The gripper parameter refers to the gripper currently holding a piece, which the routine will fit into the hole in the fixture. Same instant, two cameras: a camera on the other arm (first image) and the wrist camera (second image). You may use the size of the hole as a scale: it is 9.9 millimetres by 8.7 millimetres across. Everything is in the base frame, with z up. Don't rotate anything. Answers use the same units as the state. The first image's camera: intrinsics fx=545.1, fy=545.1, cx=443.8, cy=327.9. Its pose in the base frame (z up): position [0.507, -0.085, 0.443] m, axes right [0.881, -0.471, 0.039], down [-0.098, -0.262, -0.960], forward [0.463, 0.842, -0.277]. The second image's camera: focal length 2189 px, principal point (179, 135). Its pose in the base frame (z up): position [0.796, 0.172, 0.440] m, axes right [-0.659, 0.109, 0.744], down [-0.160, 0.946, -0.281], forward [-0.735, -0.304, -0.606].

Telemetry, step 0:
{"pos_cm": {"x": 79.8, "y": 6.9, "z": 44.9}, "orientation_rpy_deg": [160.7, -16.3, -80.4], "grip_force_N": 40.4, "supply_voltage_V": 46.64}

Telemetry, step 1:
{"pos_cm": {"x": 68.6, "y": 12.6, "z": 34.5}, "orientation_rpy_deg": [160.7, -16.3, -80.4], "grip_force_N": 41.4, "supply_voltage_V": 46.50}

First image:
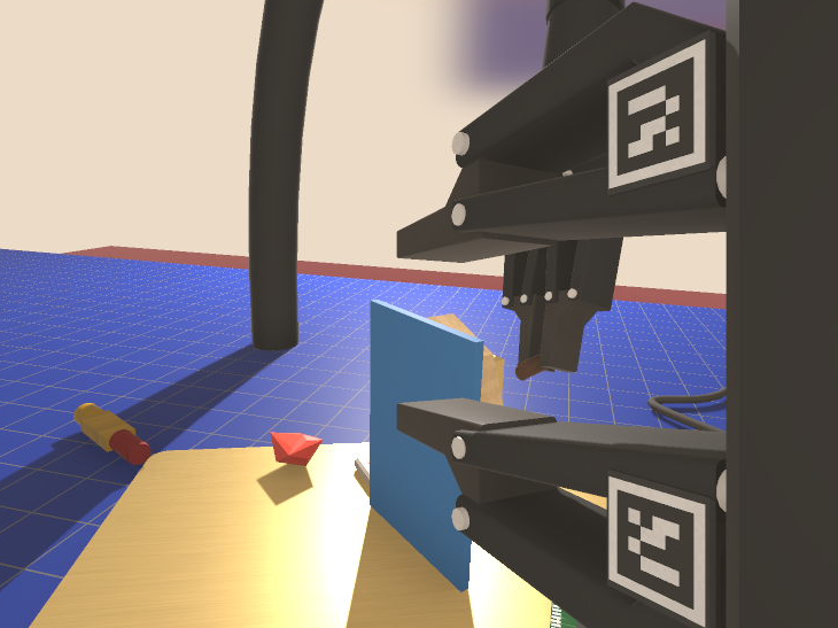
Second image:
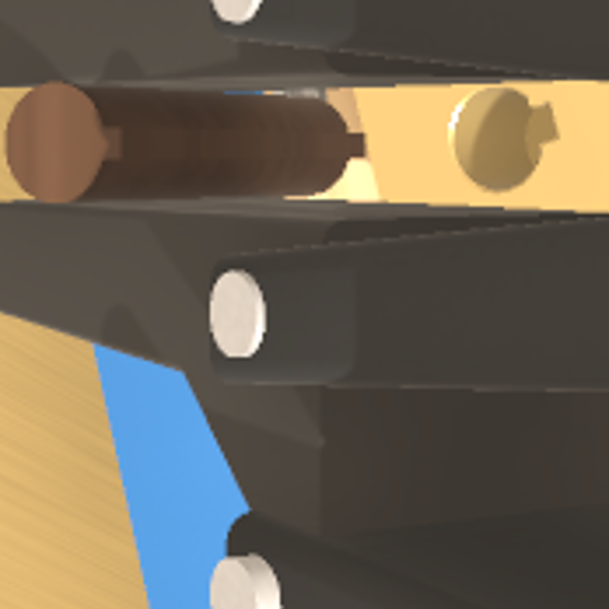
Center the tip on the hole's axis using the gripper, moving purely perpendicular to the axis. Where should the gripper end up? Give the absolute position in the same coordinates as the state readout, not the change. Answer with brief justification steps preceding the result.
Now at {"x": 68.6, "y": 12.6, "z": 34.5}
Move by {"x": 0.0, "y": 0.0, "z": 0.3}
x: 68.6 + 0.0 = 68.6
y: 12.6 + 0.0 = 12.6
z: 34.5 + 0.3 = 34.8
=> {"x": 68.6, "y": 12.6, "z": 34.8}
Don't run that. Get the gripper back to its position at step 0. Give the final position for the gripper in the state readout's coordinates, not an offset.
{"x": 79.8, "y": 6.9, "z": 44.9}
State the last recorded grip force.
41.4 N
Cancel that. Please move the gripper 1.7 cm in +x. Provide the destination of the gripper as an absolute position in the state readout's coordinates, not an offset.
{"x": 70.3, "y": 12.6, "z": 34.5}
